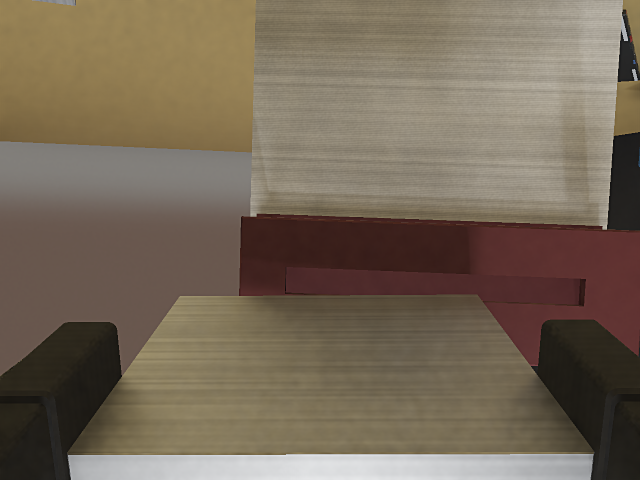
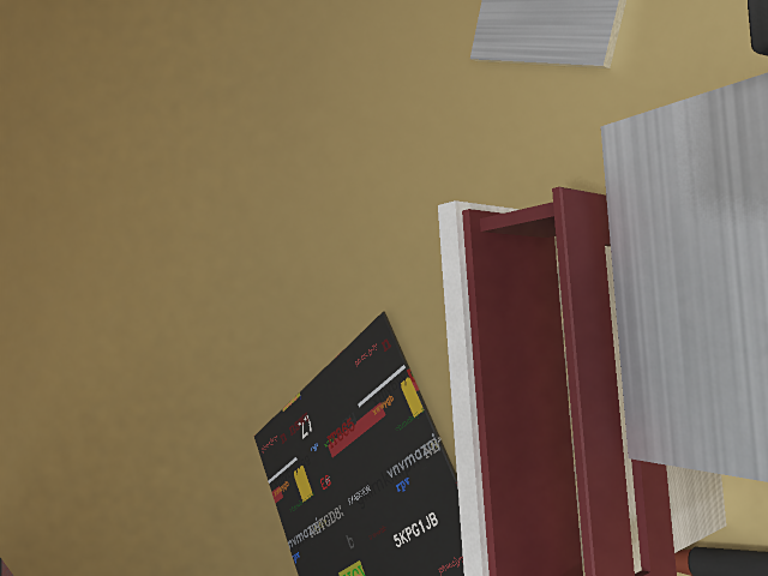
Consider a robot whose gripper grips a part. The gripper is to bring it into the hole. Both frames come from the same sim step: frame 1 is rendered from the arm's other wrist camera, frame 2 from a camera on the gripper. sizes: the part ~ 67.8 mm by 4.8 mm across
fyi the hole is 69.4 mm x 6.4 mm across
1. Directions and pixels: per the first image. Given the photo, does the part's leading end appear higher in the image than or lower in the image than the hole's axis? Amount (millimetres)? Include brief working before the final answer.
Leading end at [328, 304], hole at [433, 286]
Gap along the axis ≈ 3.7 mm
Pushed straight in, it lands at [328, 302]
Its miss has a component of 16.4 px toward the bottom of the picture
Scale that way ≈ 4.23 px/mm
Offset = 16.4 / 4.23 = 3.9 mm
So: lower, 3.9 mm

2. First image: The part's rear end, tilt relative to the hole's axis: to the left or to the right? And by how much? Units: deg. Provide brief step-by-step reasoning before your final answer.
Leading end at [328, 304]
50 mm back along its center line: [328, 424]
If it were straight, that would be at [317, 367]
The difference has a component of 11.5 px to the right
At about 6.86 px/mm, that's 11.5 / 6.86 = 1.7 mm
Its rear end leans asin(1.7 / 50) = 2° that way, so its leading end points to the left
So: right, 2°

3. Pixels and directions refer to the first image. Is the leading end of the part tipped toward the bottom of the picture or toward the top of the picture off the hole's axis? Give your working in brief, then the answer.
Leading end at [328, 304]
50 mm back along its center line: [328, 424]
If it were straight, that would be at [317, 367]
The difference has a component of 57.9 px toward the bottom of the picture
At about 6.71 px/mm, that's 57.9 / 6.71 = 8.6 mm
Its rear end leans asin(8.6 / 50) = 10° that way, so its leading end points toward the top of the picture
So: up

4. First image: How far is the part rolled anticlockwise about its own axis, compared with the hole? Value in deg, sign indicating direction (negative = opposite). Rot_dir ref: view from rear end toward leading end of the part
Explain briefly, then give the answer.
Across its leading end, its midline runs from [180, 305] to [476, 304]
Matched to the hole, that would run from [180, 300] to [476, 309]
So it's rolled about 2° anticlockwise
So: 2

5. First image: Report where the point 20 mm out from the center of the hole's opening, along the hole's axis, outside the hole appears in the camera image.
[448, 301]

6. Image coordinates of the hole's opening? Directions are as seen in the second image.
[627, 407]

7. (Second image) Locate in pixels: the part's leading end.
[621, 290]

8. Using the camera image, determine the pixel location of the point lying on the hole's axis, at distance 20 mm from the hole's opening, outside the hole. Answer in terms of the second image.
[724, 409]

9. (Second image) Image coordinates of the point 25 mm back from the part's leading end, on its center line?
[737, 282]

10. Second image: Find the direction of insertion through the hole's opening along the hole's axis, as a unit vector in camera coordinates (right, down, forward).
[-0.67, 0.10, 0.74]

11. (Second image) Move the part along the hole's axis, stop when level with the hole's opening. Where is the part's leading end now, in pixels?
[605, 292]
